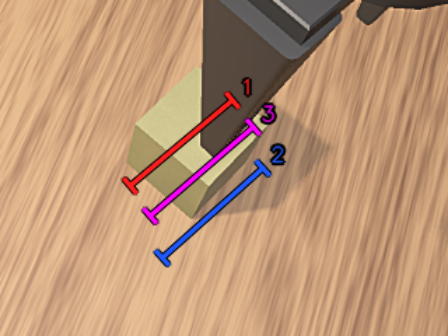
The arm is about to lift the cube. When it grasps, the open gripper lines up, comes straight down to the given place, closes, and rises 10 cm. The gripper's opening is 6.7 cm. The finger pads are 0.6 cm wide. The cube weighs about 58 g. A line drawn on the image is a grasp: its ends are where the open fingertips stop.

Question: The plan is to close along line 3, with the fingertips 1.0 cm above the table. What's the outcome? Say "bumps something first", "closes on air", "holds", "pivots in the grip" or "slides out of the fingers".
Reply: holds
